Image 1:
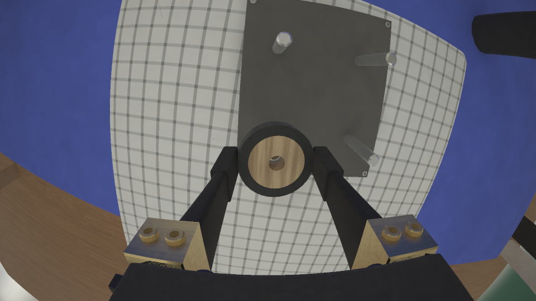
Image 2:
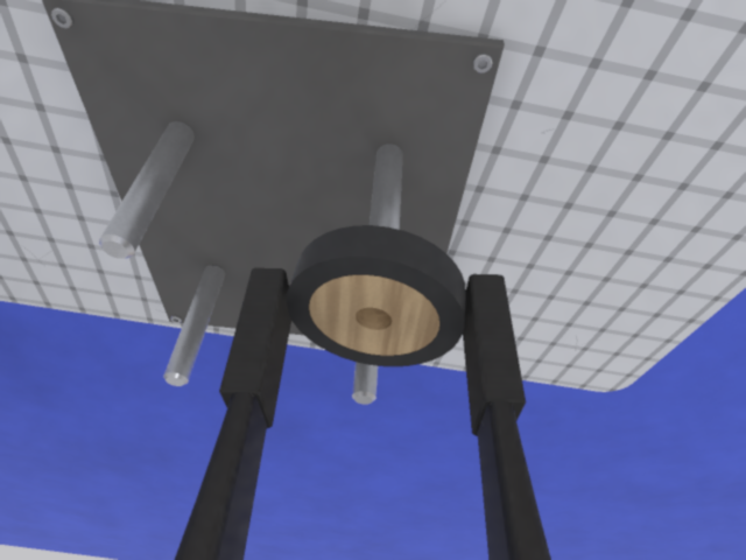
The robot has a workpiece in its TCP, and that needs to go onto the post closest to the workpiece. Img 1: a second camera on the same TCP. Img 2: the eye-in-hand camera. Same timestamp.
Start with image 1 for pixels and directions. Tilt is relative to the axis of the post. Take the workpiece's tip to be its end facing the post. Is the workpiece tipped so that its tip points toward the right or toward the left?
Its tip points toward the left.
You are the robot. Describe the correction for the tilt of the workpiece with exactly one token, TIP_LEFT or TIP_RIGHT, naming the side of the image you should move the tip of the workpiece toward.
TIP_RIGHT
